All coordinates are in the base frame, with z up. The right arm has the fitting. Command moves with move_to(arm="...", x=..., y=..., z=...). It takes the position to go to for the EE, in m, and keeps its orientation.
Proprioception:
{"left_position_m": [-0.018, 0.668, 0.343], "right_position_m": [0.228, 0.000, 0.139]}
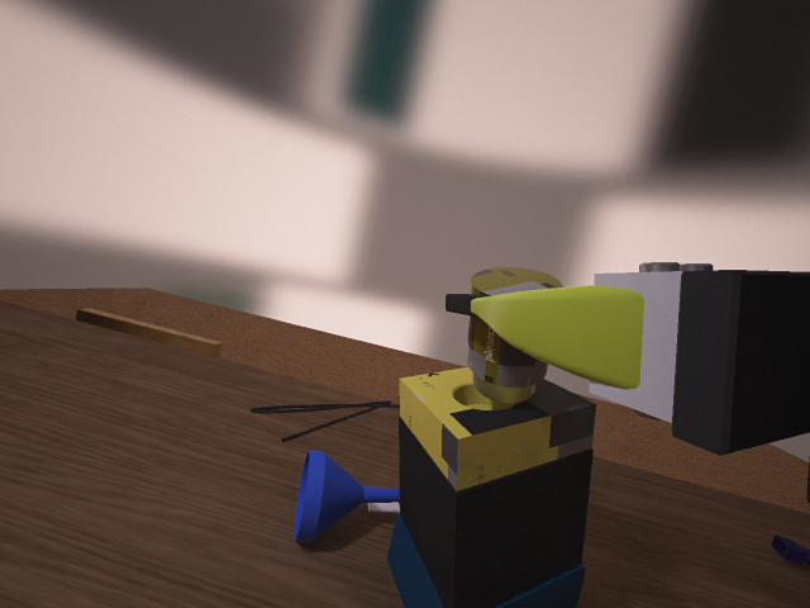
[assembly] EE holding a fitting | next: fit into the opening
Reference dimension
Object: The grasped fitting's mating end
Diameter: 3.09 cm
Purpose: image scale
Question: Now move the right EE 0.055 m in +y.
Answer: move_to(arm="right", x=0.228, y=0.055, z=0.139)
